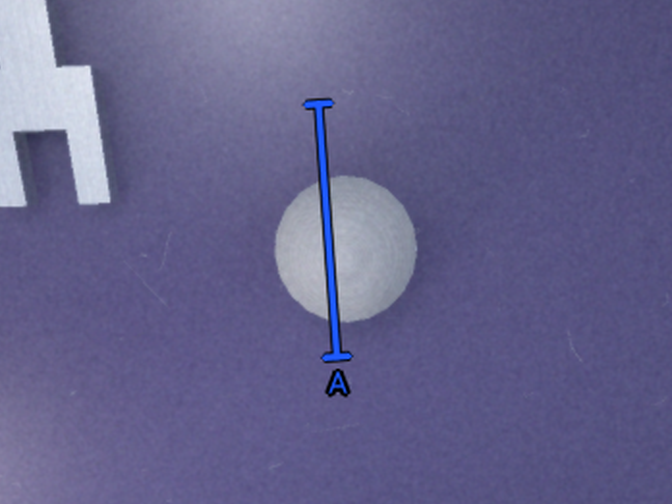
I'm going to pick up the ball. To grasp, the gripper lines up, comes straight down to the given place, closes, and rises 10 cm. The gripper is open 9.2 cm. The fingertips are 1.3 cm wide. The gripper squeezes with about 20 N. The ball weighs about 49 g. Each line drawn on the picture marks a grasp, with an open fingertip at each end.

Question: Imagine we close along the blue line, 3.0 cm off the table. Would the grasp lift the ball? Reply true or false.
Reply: true
